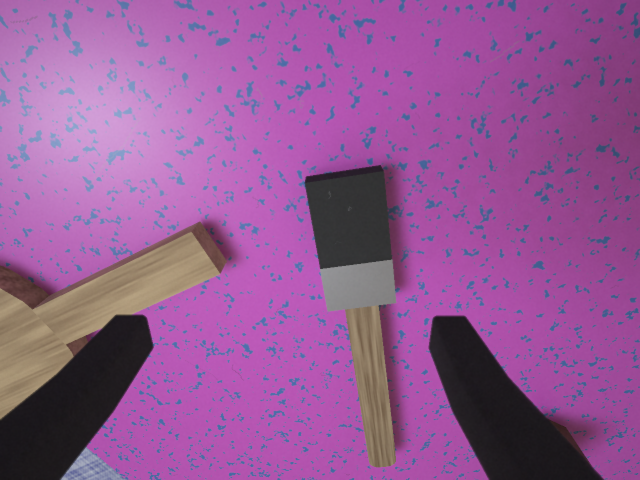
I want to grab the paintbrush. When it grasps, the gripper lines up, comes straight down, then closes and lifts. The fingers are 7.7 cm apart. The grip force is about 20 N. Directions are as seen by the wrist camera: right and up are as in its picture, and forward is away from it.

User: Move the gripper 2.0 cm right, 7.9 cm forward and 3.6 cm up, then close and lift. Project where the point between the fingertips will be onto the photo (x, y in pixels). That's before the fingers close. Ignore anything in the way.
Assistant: [344, 219]

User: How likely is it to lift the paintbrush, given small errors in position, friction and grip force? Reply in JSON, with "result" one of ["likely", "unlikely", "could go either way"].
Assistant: {"result": "could go either way"}
